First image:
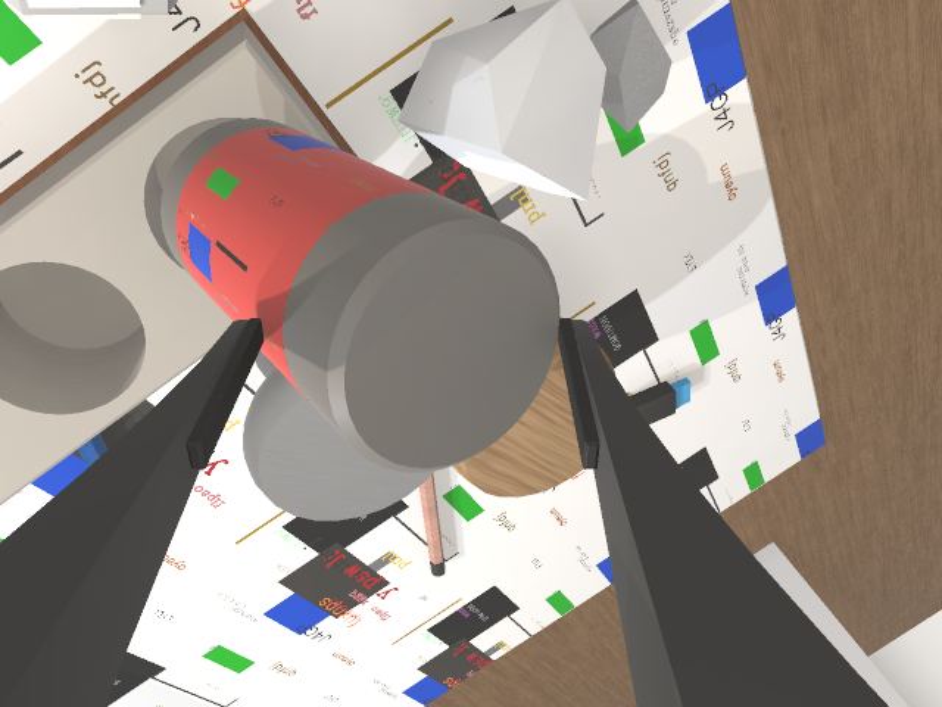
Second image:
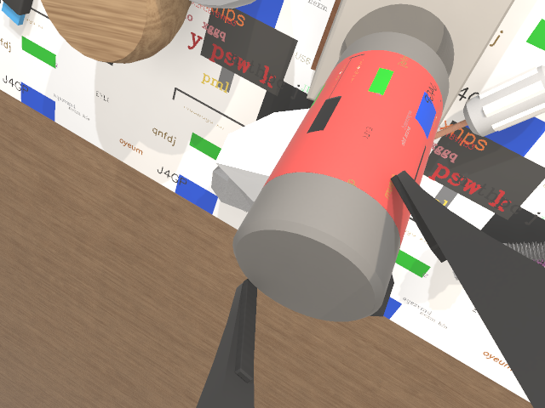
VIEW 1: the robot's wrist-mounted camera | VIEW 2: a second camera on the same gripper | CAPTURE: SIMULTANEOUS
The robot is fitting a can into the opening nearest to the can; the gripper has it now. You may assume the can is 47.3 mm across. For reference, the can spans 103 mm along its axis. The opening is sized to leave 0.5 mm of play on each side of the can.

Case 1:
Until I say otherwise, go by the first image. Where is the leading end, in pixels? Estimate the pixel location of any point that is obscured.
(250, 208)

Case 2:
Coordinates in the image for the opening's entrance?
(237, 205)

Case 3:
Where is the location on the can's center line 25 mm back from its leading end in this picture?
(286, 233)

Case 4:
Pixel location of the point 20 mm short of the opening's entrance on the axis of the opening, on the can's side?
(238, 229)

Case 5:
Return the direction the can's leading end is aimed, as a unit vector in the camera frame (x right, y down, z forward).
[-0.55, -0.38, 0.75]

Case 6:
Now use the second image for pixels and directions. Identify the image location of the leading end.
(390, 82)

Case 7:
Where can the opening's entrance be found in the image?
(394, 62)

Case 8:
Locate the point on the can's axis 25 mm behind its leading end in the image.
(374, 118)

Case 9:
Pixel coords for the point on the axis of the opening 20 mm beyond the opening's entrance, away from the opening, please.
(395, 80)

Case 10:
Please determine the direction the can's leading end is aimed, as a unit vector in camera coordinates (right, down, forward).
[0.40, -0.71, 0.58]

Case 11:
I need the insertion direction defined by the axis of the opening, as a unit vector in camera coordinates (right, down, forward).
[0.19, -0.59, 0.79]

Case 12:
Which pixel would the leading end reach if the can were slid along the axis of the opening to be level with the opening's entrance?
(390, 72)

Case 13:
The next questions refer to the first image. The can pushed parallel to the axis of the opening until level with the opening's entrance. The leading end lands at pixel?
(249, 195)

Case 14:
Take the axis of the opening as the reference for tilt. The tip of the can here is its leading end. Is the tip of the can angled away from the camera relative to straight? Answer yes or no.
yes

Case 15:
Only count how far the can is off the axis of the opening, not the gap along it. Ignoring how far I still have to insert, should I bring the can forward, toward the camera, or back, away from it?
I should bring it back.

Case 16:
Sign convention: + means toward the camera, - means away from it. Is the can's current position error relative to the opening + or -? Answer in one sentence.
The error is +.

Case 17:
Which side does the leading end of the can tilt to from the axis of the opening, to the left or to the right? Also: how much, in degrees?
18° left

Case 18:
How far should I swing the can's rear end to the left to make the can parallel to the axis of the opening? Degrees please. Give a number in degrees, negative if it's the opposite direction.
18
